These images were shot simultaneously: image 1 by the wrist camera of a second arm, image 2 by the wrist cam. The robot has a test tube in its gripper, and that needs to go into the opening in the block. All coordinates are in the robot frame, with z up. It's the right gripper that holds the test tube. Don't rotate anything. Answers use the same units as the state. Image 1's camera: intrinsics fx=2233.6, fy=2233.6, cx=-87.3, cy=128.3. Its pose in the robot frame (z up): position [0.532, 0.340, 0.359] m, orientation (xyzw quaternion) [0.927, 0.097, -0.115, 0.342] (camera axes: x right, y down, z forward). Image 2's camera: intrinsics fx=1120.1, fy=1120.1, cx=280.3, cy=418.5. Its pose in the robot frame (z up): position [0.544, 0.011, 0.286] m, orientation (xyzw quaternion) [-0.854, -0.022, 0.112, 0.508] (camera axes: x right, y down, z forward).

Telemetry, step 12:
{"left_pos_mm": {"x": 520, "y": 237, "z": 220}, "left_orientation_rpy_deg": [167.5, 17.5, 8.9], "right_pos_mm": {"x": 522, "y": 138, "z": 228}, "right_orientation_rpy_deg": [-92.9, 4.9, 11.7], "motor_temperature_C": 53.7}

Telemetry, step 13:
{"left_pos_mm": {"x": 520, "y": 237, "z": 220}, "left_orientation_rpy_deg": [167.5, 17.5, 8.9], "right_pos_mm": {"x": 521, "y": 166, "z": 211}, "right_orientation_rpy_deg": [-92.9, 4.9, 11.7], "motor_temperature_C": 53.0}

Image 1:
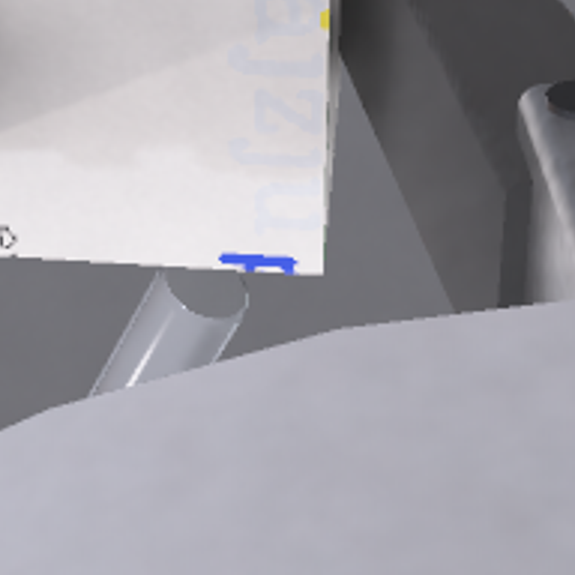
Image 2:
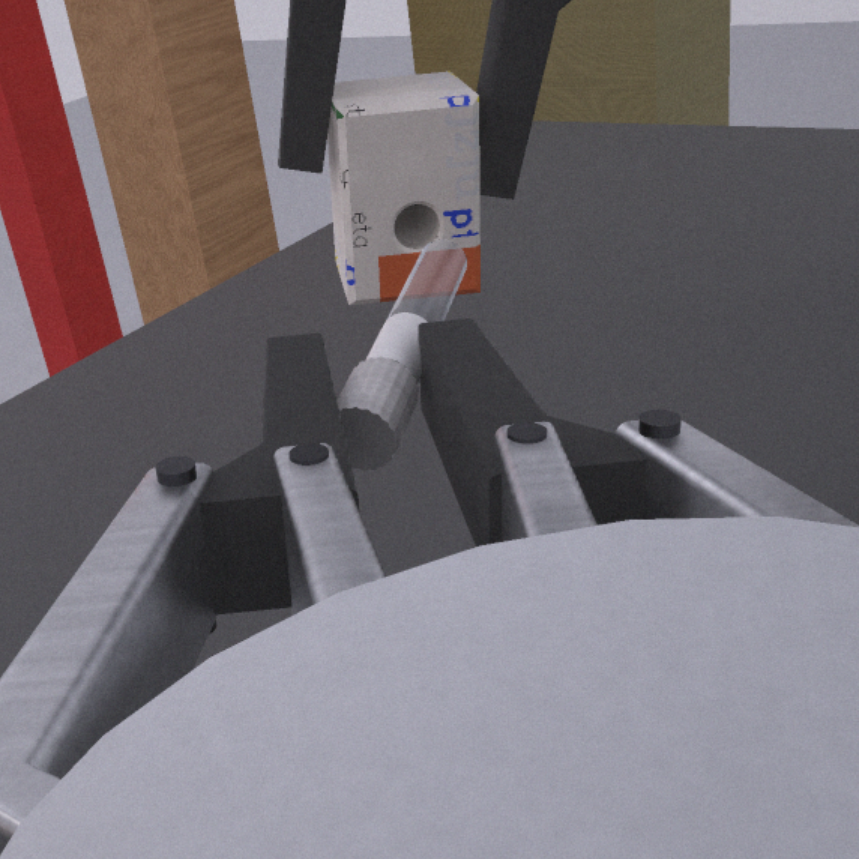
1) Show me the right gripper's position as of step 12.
{"x": 522, "y": 138, "z": 228}

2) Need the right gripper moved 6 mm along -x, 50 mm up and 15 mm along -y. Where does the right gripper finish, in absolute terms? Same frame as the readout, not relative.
{"x": 515, "y": 151, "z": 261}
